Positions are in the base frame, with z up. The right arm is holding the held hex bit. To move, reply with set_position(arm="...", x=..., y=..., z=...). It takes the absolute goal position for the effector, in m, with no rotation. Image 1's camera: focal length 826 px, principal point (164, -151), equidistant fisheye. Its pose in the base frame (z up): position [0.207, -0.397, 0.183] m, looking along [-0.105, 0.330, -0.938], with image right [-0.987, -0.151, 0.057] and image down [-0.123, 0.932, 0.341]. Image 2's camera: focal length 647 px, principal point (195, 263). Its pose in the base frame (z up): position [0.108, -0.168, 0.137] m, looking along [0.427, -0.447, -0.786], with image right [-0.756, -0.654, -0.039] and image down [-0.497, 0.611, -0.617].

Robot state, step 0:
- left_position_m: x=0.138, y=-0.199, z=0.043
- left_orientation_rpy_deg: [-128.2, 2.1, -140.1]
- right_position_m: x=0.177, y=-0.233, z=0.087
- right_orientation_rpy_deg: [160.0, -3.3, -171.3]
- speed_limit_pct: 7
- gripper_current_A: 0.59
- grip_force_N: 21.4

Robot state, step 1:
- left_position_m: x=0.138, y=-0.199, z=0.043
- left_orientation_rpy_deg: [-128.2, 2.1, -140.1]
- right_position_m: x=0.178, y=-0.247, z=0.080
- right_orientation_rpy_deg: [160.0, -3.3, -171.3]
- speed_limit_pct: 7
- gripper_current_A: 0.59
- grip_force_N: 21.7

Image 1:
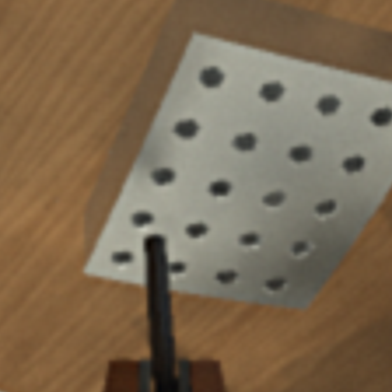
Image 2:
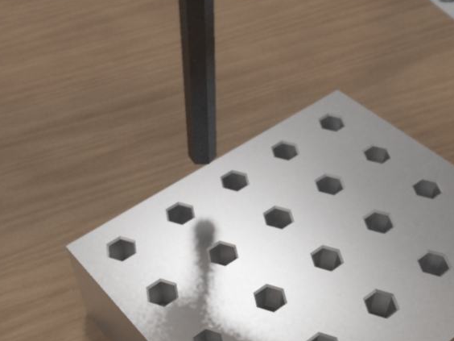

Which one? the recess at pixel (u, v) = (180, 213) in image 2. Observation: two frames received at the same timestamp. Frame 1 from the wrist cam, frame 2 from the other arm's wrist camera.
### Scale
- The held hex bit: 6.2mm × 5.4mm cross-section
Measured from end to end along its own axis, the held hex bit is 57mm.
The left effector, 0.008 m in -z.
set_position(arm="left", x=0.138, y=-0.199, z=0.035)

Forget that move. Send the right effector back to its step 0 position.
set_position(arm="right", x=0.177, y=-0.233, z=0.087)
